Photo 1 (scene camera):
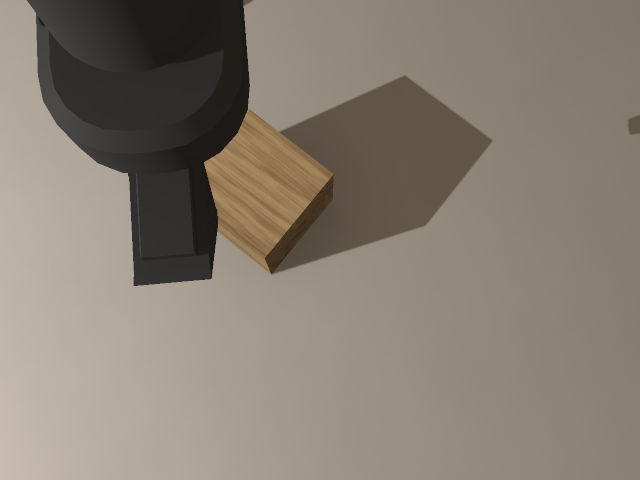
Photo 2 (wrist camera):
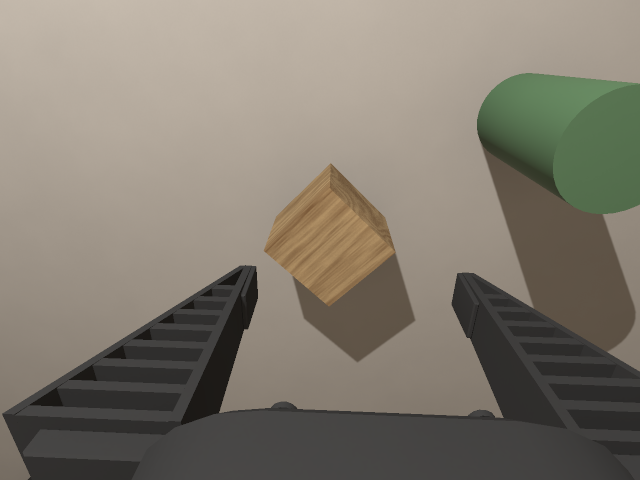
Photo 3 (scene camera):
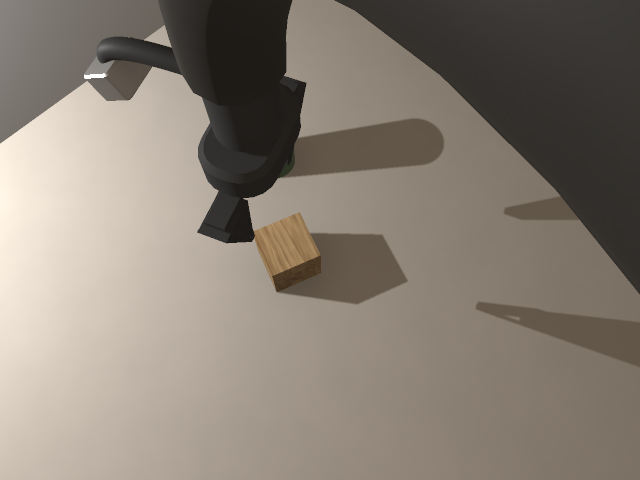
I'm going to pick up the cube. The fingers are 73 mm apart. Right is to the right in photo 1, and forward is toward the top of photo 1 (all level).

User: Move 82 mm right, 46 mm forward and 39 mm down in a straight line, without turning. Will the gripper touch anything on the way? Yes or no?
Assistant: No
